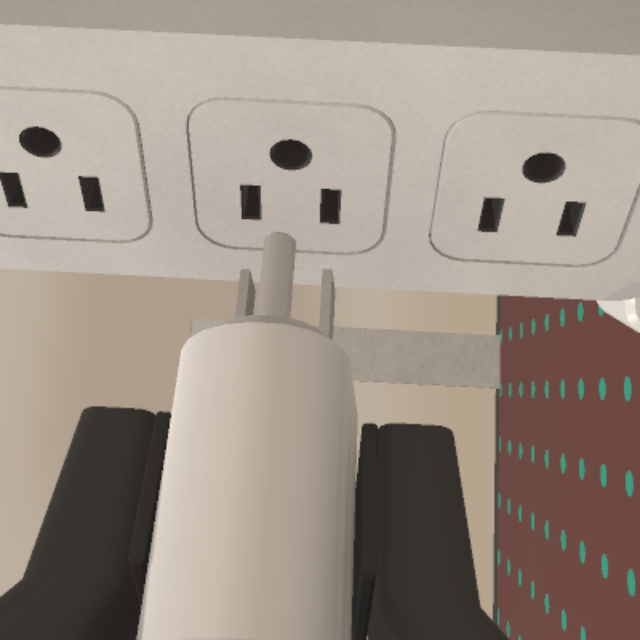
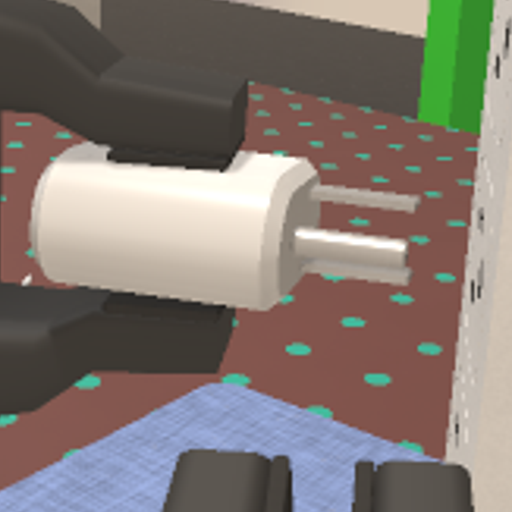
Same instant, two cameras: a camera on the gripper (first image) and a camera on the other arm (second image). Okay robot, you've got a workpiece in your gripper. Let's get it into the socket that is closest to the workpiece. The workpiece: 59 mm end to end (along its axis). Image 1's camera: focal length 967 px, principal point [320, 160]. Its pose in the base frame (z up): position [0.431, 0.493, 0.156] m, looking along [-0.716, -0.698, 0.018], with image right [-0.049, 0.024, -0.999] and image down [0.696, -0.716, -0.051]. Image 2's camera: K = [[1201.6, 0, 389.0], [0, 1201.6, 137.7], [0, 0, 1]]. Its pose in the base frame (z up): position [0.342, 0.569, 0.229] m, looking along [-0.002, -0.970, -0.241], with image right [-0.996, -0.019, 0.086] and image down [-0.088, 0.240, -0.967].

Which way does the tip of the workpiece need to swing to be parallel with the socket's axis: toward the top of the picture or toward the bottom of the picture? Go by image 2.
up
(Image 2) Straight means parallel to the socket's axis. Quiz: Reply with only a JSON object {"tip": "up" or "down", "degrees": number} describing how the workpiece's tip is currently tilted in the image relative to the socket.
{"tip": "down", "degrees": 2}
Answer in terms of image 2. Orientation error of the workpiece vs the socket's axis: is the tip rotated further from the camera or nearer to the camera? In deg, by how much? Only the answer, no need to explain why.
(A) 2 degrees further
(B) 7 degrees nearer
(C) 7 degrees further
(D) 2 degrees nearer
B
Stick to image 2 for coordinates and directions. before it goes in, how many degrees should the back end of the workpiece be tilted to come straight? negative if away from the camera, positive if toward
+7°
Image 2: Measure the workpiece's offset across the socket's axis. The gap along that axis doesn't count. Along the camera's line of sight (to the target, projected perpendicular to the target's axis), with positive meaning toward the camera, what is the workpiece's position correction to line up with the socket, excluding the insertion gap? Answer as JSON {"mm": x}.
{"mm": 5.7}
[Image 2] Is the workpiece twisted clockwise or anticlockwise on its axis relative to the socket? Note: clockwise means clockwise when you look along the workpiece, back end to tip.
anticlockwise
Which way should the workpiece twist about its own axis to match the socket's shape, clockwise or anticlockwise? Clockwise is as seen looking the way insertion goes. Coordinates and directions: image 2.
clockwise
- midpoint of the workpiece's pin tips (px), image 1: [284, 261]
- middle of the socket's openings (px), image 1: [290, 182]
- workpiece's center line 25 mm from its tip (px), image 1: [271, 416]
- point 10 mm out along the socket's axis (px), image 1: [286, 230]
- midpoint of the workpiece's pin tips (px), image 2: [411, 247]
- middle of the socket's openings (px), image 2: [478, 266]
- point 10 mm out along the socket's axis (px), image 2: [416, 260]
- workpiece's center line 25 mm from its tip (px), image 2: [265, 228]
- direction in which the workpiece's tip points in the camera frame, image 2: [0.99, 0.12, -0.12]
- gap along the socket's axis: 10.9 mm
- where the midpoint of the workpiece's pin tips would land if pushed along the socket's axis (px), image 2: [476, 253]
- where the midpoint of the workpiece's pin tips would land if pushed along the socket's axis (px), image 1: [289, 208]
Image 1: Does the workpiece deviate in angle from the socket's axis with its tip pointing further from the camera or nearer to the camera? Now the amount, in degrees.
7 degrees nearer
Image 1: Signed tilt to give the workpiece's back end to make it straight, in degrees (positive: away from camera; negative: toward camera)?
-7°
